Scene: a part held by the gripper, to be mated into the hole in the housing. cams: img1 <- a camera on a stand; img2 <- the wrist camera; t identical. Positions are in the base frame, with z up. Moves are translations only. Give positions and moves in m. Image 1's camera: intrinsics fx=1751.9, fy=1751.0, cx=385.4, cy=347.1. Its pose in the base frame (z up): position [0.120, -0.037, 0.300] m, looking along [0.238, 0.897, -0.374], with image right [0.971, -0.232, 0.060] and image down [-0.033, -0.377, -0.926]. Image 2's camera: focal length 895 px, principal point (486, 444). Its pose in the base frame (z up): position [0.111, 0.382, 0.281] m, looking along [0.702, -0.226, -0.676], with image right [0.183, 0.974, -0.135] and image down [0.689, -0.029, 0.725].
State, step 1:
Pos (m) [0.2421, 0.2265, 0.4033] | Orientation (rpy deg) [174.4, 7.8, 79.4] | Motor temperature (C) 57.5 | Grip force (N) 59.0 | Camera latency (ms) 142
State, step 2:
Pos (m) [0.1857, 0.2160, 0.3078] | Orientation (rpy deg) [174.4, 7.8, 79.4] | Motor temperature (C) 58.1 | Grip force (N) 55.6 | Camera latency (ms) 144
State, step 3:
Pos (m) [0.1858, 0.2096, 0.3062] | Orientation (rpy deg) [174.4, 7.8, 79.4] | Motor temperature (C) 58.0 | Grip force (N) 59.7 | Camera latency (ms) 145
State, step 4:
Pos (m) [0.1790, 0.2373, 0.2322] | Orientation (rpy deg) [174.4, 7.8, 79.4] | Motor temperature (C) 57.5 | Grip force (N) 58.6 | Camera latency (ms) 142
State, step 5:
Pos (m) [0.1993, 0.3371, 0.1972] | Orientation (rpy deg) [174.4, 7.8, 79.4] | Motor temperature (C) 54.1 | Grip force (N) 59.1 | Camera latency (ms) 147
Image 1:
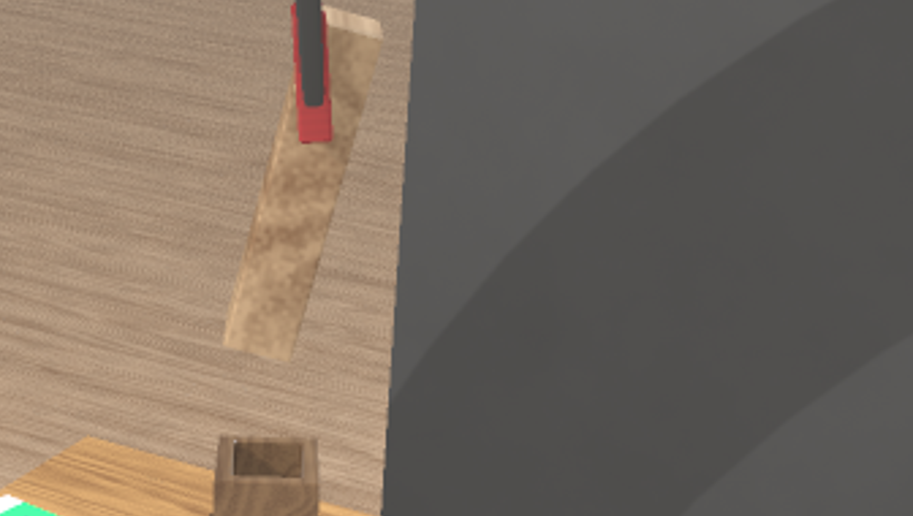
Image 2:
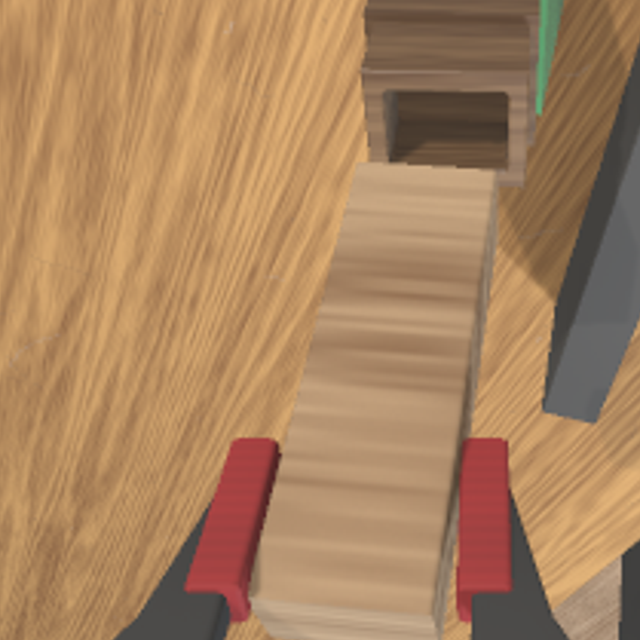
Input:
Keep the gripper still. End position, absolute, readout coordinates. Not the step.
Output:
[0.1993, 0.3371, 0.1972]

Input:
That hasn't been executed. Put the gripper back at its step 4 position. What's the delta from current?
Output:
[-0.0203, -0.0998, 0.0350]

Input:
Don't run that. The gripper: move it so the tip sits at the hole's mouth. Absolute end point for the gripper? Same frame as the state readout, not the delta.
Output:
[0.2021, 0.3343, 0.1668]
